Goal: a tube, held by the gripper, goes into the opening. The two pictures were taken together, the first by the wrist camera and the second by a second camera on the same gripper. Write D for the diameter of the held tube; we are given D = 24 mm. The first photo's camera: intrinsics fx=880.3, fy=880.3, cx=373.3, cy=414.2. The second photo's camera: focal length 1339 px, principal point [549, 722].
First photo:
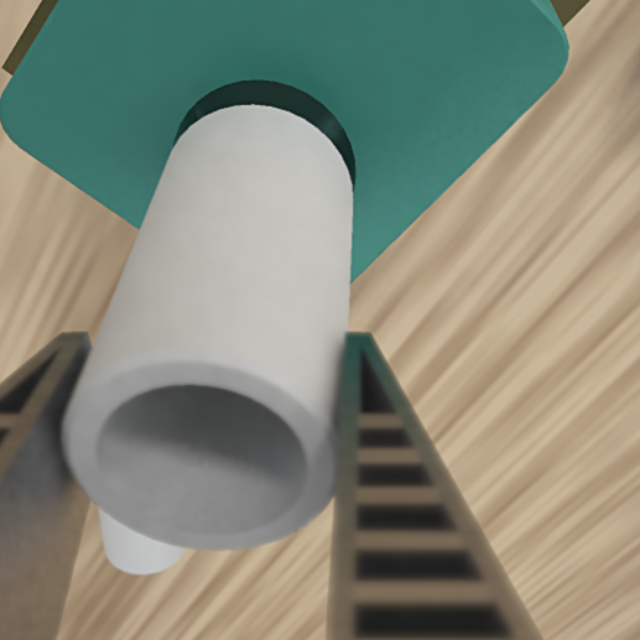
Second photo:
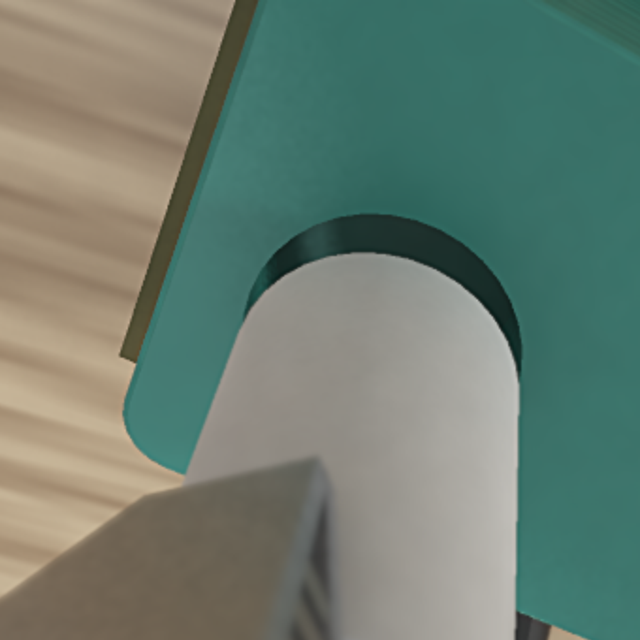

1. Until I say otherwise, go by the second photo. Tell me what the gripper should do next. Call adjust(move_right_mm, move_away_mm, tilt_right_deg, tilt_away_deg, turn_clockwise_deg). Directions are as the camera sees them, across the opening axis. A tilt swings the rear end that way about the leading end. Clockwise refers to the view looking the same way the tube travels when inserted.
adjust(0.0, 0.0, 0, 0, 0)
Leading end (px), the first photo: [259, 197]
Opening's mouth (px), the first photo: [264, 171]
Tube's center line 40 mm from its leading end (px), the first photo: [217, 398]
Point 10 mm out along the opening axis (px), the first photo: [257, 207]
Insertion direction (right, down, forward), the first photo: [0.00, -0.66, 0.75]
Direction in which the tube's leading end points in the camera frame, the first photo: [0.00, -0.66, 0.75]
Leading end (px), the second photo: [376, 392]
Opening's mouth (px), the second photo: [383, 352]
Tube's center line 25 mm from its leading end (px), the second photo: [344, 562]
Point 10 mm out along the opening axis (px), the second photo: [373, 407]
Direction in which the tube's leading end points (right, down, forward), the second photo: [-0.01, -0.66, 0.75]
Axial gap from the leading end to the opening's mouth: 7.4 mm
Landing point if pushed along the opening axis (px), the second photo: [383, 352]
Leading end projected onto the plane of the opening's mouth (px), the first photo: [264, 171]
